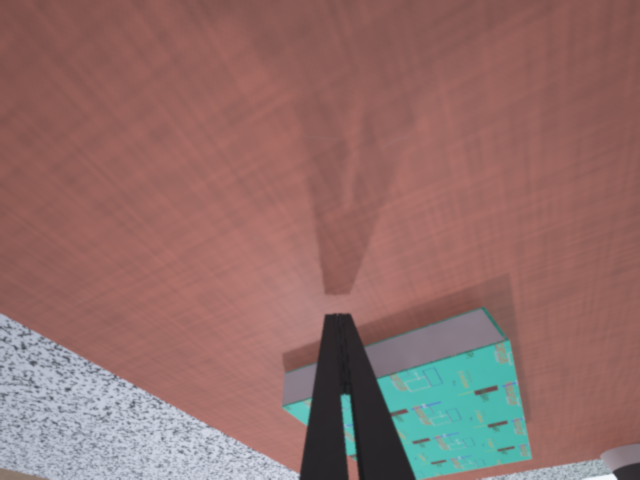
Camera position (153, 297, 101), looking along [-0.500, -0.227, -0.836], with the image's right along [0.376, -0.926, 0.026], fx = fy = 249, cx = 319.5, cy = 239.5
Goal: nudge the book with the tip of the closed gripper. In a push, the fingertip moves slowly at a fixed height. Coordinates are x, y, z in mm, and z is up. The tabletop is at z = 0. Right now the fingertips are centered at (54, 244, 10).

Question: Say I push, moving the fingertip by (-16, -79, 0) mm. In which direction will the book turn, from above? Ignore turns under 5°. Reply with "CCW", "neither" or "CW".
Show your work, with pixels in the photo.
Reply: The push goes from (337, 318) to (437, 361).
In the photo, it goes mostly right.
The center of mass is at (423, 420).
The push's line passes above the center of mass.
Pushing right, above the center of mass, turns it clockwise.
Answer: CW
